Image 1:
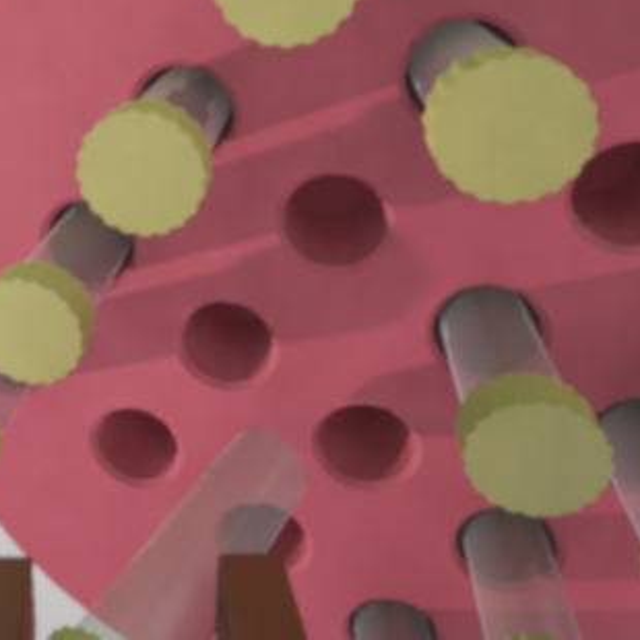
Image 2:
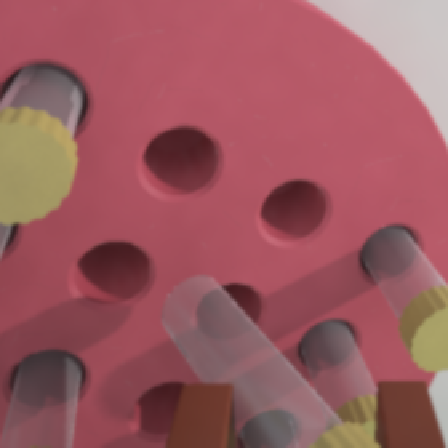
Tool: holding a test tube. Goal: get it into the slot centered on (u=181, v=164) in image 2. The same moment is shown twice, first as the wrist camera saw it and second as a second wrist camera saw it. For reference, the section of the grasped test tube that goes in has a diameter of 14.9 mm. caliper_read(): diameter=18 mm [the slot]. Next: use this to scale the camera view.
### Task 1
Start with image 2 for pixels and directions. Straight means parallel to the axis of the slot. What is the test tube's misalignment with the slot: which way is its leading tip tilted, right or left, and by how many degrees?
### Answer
Left, 21 degrees
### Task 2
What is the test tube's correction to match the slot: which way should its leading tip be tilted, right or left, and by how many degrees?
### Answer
Right, 21 degrees
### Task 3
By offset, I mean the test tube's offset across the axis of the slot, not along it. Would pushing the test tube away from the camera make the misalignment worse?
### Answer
Yes
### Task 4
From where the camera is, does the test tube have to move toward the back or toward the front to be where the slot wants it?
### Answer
front
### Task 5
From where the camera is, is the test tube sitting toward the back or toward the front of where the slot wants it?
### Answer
back
